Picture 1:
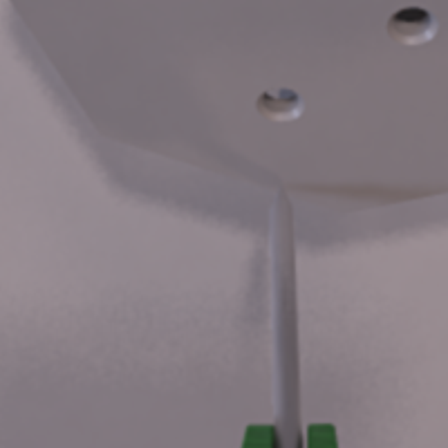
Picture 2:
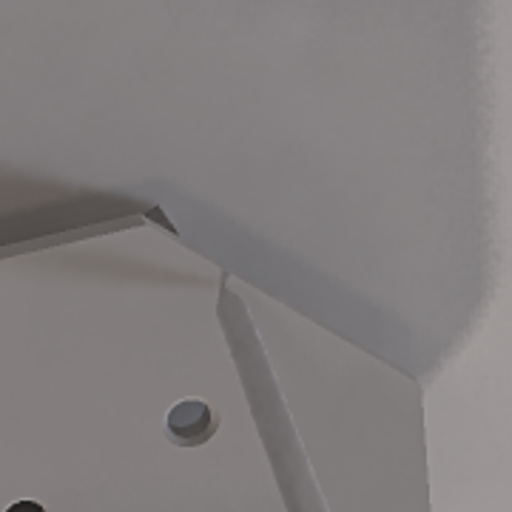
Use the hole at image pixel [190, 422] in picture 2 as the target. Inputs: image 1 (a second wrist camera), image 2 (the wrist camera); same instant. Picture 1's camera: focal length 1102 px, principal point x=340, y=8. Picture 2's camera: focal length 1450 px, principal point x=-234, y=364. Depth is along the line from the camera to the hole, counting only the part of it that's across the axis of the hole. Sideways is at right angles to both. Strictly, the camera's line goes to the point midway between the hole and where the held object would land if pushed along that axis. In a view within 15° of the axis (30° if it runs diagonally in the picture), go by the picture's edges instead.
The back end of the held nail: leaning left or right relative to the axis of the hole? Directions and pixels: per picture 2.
Left
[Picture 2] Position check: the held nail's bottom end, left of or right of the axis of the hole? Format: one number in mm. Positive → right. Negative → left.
9.9
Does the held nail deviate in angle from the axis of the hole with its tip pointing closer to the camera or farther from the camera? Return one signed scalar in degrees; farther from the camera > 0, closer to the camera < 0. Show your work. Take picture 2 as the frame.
Tip at x=222, y=285
30 mm back along its center line: x=294, y=474
If it were straight, that would be at x=324, y=428
The difference has a component of 30.2 px farther from the camera
At about 10.08 px/mm, that's 30.2 / 10.08 = 3.0 mm
Its back end leans asin(3.0 / 30) = 6° that way, so its tip points closer to the camera
Answer: -6
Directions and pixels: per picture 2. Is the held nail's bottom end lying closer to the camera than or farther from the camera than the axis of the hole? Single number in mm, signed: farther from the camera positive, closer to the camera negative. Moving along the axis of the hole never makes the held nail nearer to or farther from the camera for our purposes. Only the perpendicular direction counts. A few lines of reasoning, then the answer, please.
Picture 2: tip at x=222, y=285, hole at x=190, y=422
Picture 1: tip at x=281, y=187, hole at x=280, y=105
Let g be the gap along the axis, d the offset away from picture 2's camera, and s the offset to the right in picture 2
s ≈ 9.9 mm
In picture 2 it looks -10.8 mm out along the axis: 0.53 g + 0.84 d - 0.05 s = -10.8
In picture 1 it looks 11.0 mm out along the axis: 0.73 g - 0.53 d + 0.44 s = 11.0
Solving: g = 0.1 mm, d = -12.4 mm
Answer: -12.4
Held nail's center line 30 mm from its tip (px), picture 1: x=286, y=367
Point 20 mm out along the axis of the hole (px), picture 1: x=276, y=235
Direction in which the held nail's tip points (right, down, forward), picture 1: [-0.06, -0.54, 0.84]
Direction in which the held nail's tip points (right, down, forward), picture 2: [0.06, -0.58, 0.82]
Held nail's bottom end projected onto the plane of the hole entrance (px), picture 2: x=221, y=285
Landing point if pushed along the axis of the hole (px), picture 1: x=281, y=186
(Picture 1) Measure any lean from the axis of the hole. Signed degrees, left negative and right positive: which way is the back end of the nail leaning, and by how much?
+2°
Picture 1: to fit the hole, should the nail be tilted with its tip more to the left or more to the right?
right
